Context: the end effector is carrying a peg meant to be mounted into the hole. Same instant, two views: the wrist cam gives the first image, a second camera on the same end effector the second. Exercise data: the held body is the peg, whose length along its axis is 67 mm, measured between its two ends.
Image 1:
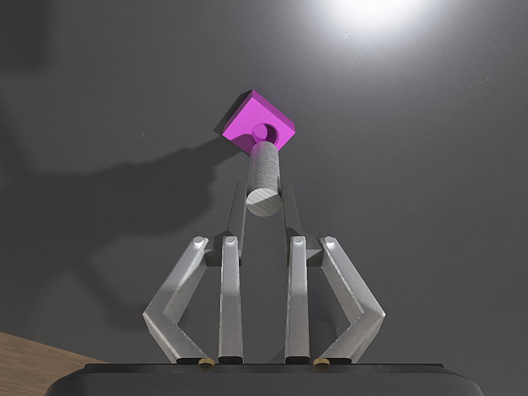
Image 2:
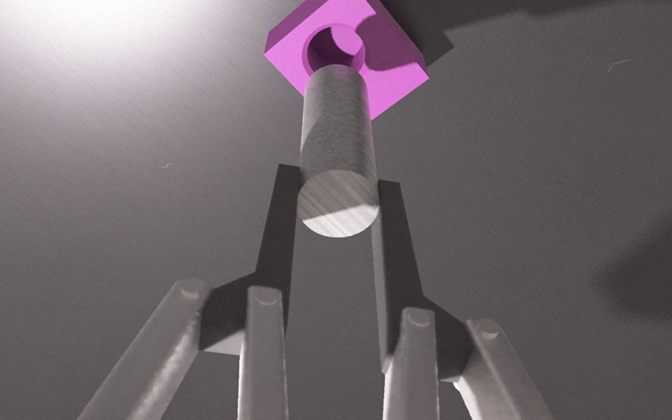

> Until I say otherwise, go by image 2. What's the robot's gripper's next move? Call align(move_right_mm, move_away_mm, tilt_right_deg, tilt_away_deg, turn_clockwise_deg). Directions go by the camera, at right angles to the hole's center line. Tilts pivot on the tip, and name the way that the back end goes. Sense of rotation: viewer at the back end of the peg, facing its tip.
align(0.1, 0.0, 0, 0, 0)
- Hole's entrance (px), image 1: (264, 137)
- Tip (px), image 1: (264, 153)
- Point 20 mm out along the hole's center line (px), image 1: (264, 146)
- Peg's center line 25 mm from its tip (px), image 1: (264, 169)
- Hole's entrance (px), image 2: (336, 56)
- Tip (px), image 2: (336, 94)
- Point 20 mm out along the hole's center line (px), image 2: (336, 78)
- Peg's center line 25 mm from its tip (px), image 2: (336, 129)
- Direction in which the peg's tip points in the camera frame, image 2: [-0.01, -0.58, 0.81]
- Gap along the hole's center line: 32.9 mm
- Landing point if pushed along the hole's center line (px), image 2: (335, 56)
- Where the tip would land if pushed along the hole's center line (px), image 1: (264, 137)
